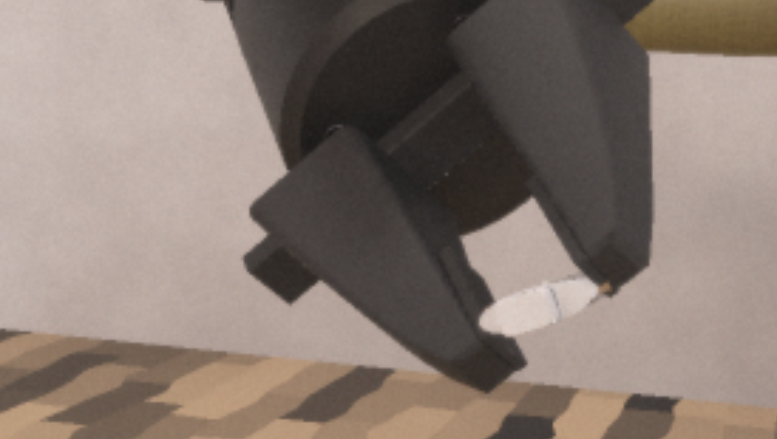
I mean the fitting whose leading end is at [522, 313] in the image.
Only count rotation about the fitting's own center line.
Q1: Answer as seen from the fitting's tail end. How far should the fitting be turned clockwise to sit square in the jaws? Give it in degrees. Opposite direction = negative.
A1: 23
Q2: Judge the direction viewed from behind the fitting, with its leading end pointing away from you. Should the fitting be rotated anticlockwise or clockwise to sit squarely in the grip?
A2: clockwise
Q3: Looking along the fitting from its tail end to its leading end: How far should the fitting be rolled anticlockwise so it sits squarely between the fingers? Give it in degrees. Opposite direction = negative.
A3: -23
